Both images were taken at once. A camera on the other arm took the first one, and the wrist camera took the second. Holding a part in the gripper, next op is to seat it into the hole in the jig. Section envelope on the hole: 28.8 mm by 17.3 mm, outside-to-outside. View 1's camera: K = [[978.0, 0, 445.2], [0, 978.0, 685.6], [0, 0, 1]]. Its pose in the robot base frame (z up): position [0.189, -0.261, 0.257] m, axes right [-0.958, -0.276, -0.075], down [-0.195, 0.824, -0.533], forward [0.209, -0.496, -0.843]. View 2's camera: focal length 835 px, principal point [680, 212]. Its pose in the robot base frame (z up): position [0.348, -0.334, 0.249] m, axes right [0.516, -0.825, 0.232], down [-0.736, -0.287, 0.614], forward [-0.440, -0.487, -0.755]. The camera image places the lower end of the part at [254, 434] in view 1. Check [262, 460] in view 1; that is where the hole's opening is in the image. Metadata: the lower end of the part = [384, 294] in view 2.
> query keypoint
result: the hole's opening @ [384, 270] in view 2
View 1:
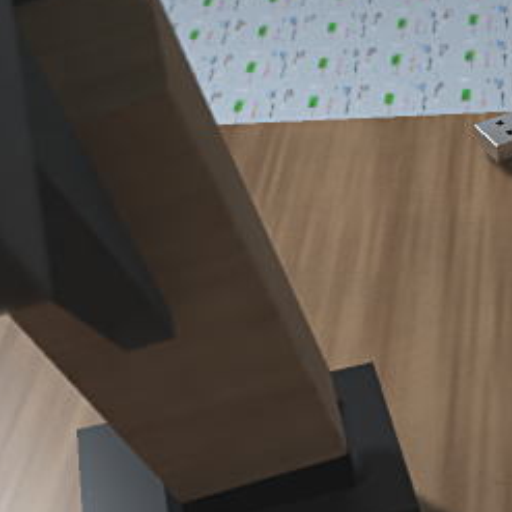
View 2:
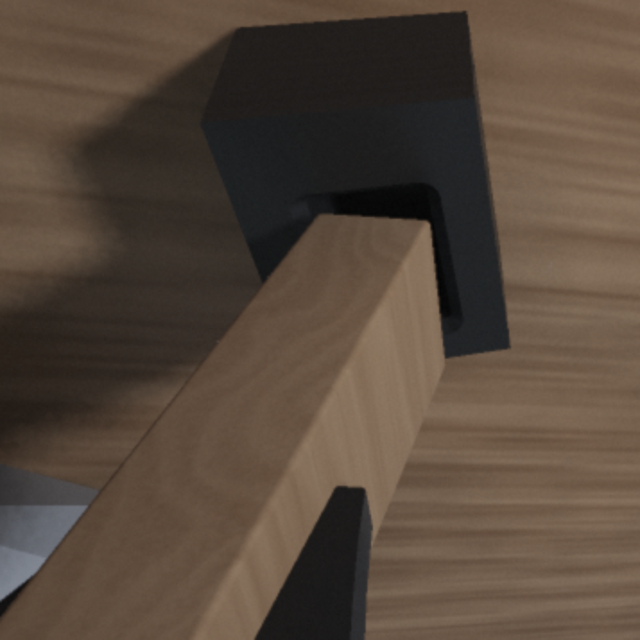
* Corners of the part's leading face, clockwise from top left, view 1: [163, 415], [328, 365], [349, 454], [179, 504]
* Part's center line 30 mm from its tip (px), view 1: [177, 316]
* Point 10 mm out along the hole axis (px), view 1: [247, 414]
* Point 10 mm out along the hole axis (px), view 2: [381, 314]
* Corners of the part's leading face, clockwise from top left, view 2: [315, 213], [429, 220], [445, 368], [343, 361]
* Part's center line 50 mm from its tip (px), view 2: [223, 581]
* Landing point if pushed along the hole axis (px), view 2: [385, 270]
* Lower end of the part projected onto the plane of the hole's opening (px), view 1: [262, 459]
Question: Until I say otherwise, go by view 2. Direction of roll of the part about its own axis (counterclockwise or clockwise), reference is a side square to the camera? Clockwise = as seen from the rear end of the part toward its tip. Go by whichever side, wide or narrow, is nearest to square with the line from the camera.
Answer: Counterclockwise
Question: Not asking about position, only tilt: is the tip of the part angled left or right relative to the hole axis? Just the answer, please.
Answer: Right
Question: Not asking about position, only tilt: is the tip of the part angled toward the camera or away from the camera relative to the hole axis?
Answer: Away
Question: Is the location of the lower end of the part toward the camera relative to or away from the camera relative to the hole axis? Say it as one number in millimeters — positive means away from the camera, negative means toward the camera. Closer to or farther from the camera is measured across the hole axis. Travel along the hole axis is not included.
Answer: 0.1
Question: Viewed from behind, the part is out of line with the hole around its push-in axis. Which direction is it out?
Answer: Clockwise
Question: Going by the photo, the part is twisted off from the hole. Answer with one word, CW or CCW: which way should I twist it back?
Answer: CCW
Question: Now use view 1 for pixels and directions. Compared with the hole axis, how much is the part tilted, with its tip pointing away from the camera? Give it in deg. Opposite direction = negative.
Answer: 15
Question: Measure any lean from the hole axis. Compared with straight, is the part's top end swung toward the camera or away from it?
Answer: The top end is swung toward the camera.
